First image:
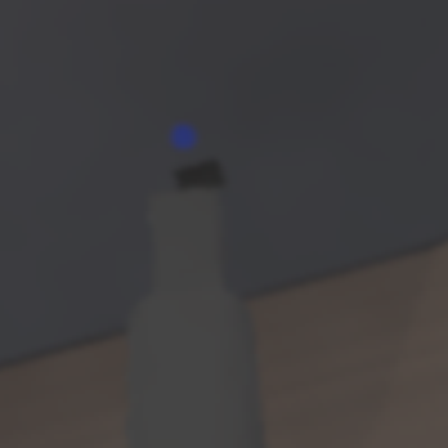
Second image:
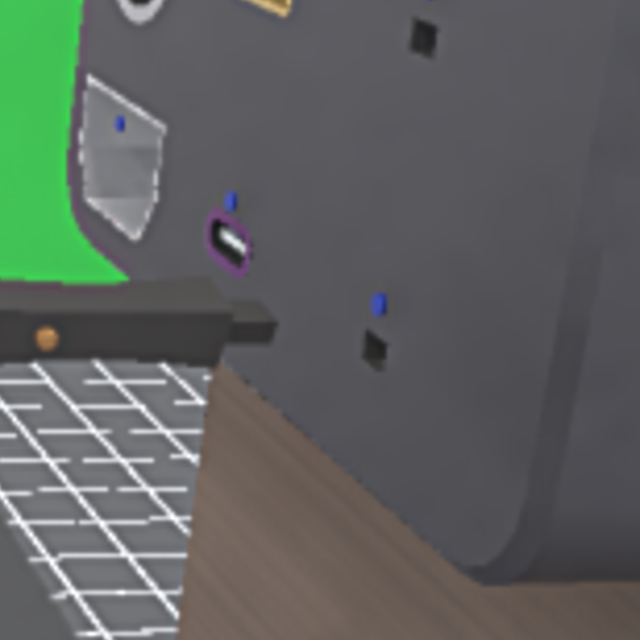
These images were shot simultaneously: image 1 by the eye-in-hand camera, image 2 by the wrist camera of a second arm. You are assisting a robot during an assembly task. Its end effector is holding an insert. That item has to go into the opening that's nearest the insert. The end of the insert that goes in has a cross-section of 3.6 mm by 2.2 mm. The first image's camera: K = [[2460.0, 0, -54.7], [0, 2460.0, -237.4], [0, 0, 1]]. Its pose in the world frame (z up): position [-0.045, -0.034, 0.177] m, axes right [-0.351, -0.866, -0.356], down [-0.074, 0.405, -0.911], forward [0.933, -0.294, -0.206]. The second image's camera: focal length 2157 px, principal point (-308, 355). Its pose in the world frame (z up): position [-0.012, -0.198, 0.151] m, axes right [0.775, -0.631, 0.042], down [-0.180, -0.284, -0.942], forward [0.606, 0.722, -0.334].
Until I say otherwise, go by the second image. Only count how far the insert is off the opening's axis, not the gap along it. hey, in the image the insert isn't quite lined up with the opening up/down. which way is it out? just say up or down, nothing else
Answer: up

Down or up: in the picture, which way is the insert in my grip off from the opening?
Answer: up

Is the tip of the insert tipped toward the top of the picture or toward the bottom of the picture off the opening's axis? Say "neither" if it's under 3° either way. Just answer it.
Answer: neither

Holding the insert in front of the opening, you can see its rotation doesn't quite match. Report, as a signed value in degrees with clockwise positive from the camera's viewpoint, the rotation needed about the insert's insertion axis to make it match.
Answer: -13 degrees

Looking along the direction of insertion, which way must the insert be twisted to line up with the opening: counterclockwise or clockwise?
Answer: counterclockwise

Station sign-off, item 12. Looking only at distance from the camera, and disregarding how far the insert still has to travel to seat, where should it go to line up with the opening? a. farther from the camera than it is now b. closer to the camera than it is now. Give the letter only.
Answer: a

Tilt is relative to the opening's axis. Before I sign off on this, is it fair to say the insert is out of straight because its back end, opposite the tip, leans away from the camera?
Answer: No

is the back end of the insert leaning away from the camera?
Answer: no

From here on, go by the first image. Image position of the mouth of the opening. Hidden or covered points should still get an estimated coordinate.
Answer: (200, 178)

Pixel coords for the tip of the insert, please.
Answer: (186, 201)

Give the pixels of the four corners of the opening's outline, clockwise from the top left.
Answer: (172, 171), (217, 158), (227, 186), (183, 198)

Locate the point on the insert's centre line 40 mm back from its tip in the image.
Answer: (195, 426)

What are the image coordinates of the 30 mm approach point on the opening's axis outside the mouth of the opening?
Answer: (185, 349)

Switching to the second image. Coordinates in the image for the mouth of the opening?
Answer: (374, 351)

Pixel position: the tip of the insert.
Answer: (266, 322)

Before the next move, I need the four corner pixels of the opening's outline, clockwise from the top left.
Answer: (365, 328), (387, 344), (382, 374), (361, 358)

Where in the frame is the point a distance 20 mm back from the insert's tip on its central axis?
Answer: (44, 320)

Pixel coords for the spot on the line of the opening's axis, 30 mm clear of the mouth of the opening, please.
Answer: (34, 355)

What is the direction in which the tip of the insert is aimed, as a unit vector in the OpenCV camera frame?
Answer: [0.97, 0.00, 0.24]

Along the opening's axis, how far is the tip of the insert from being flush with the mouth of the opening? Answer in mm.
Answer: 10 mm

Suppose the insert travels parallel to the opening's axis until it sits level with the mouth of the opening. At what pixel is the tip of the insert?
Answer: (379, 321)

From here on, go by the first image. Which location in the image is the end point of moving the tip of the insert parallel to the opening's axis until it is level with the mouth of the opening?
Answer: (190, 150)

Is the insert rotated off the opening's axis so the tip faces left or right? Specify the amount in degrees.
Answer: left, 3°

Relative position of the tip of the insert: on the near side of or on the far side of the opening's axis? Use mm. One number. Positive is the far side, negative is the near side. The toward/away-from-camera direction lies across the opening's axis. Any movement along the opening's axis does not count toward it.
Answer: -3
